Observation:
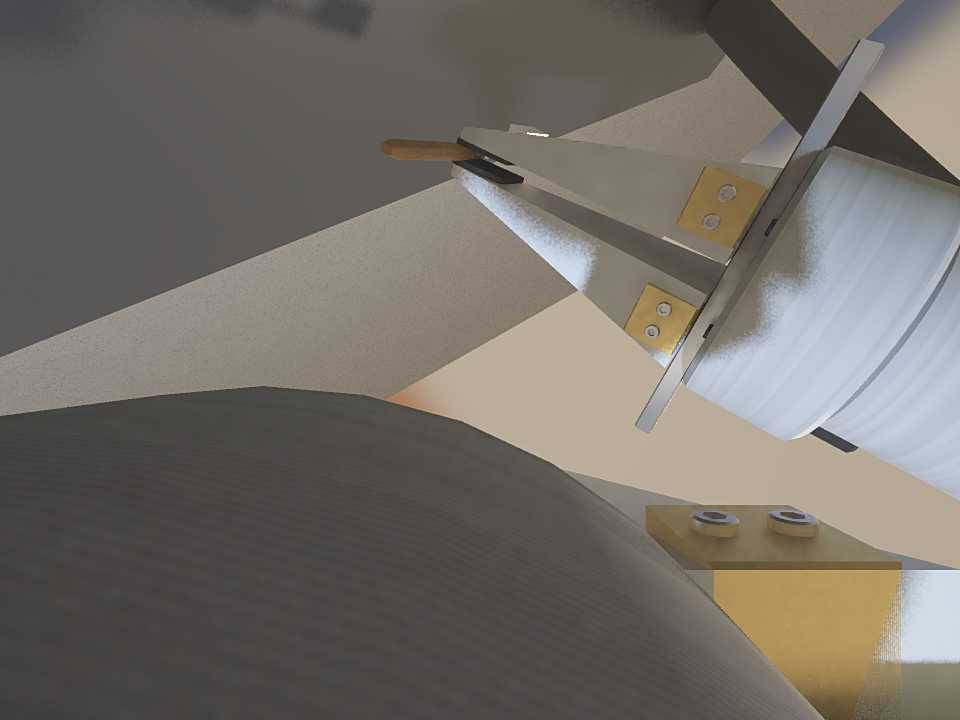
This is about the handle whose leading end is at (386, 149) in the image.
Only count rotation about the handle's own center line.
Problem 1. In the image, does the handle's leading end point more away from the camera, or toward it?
Toward

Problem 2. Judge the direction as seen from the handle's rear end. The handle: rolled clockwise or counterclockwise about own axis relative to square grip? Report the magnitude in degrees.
Counterclockwise, 5°
